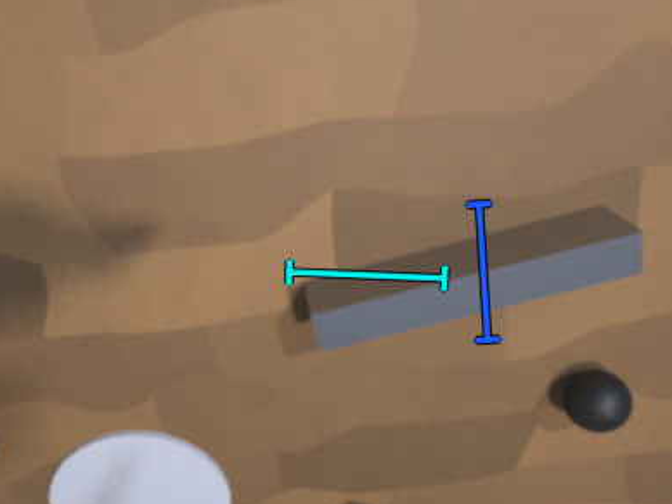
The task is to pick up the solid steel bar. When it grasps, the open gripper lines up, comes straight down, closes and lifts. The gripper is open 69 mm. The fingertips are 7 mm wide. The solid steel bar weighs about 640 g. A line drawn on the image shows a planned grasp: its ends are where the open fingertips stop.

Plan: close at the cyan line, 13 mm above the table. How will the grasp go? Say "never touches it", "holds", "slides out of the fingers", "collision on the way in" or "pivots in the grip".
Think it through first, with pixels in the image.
Open fingertips: [289, 272] and [444, 278]
Way in: a finger hits the solid steel bar at [458, 292].
Answer: collision on the way in
